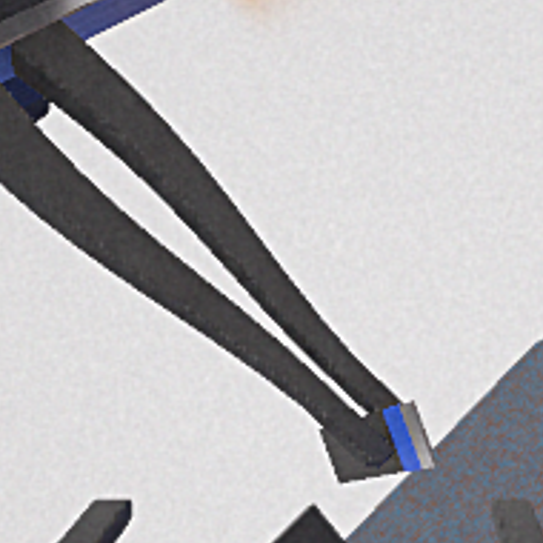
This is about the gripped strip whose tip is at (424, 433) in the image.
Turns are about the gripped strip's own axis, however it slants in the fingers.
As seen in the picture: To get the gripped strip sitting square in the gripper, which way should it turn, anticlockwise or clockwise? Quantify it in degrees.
18 degrees anticlockwise
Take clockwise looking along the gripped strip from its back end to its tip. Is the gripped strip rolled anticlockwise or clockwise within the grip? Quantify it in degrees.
18 degrees anticlockwise
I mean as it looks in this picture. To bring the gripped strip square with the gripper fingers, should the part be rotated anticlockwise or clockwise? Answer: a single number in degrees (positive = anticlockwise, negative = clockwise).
18
